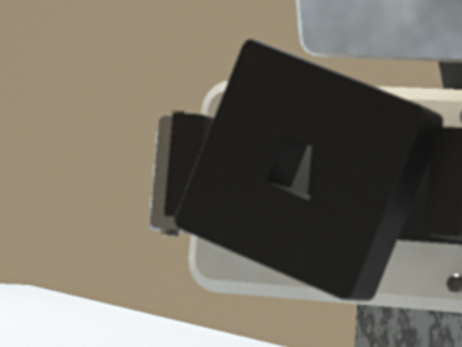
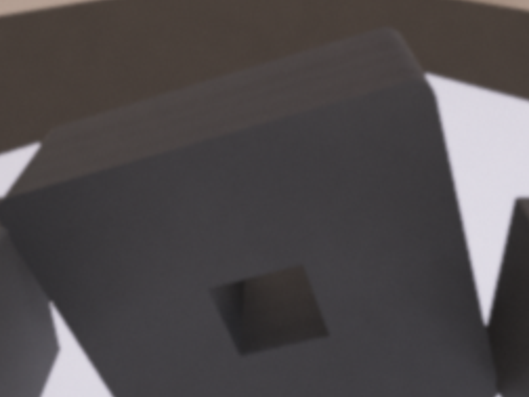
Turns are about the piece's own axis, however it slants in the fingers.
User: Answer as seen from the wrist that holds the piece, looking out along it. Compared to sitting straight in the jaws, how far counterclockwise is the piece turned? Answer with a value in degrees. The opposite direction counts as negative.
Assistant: 18
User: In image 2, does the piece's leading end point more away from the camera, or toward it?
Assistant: Away
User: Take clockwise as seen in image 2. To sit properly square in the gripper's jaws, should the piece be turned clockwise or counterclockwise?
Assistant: Clockwise
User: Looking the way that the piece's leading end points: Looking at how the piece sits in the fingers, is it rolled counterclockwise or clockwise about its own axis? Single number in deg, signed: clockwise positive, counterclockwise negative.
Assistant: -18
